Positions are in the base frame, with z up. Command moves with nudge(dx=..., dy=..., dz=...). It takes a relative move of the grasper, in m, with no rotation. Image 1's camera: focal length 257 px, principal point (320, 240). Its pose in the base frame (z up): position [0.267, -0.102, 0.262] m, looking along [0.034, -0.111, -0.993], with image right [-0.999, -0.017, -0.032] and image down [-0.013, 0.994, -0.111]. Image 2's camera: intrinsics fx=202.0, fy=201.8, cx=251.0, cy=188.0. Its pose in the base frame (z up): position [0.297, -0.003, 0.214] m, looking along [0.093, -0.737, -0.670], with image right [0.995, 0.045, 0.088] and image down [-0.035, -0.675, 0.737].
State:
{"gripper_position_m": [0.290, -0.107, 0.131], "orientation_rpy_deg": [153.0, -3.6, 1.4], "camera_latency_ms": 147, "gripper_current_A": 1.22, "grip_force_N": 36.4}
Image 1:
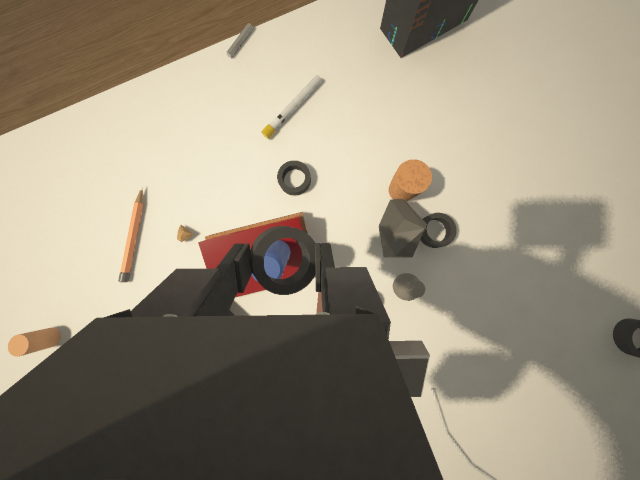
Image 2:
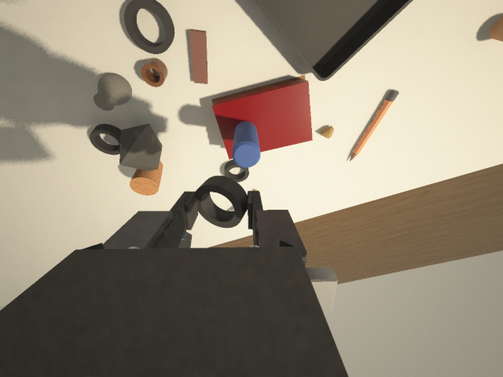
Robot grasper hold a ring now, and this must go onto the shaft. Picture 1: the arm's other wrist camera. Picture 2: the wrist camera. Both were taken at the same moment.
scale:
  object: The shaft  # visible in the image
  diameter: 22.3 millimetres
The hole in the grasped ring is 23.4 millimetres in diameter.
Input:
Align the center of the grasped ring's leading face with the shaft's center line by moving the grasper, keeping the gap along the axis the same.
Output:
nudge(dx=0.014, dy=0.015, dz=-0.003)
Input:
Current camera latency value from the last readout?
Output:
147 ms
